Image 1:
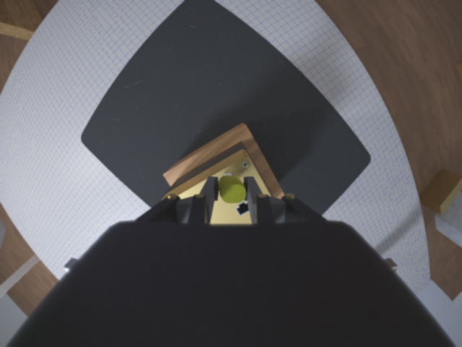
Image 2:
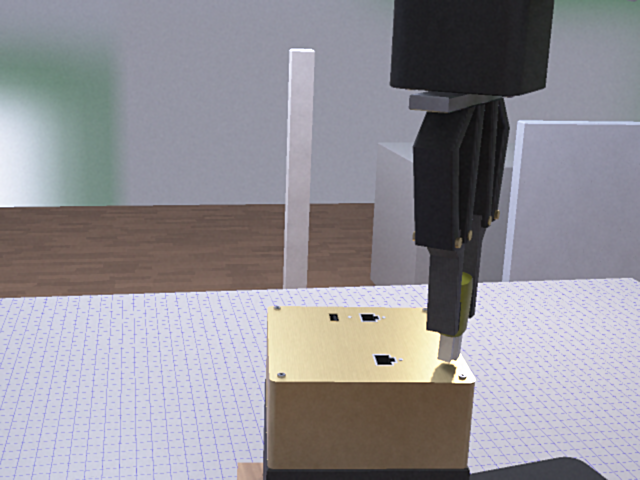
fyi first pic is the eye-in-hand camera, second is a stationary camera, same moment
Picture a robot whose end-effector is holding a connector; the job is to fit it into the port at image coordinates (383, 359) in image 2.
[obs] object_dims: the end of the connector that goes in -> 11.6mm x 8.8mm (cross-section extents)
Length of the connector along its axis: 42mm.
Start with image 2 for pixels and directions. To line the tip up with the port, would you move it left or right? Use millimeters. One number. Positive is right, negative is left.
-30.9
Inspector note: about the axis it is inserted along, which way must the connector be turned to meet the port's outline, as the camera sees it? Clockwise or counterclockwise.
counterclockwise
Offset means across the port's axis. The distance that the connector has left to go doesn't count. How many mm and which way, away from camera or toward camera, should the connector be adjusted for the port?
4.9 mm toward the camera.
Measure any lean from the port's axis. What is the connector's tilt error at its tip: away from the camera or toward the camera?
The tip is off by 7° away from the camera.
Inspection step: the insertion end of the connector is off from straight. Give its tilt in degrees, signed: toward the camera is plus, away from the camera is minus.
-7°
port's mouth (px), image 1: (244, 208)
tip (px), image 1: (227, 179)
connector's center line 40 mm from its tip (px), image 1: (233, 193)
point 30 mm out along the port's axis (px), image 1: (246, 225)
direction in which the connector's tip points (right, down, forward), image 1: [-0.10, -0.19, 0.98]
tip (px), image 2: (447, 356)
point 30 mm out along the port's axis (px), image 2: (386, 301)
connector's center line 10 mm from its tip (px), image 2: (449, 338)
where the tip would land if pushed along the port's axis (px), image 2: (446, 361)
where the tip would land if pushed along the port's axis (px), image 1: (227, 178)
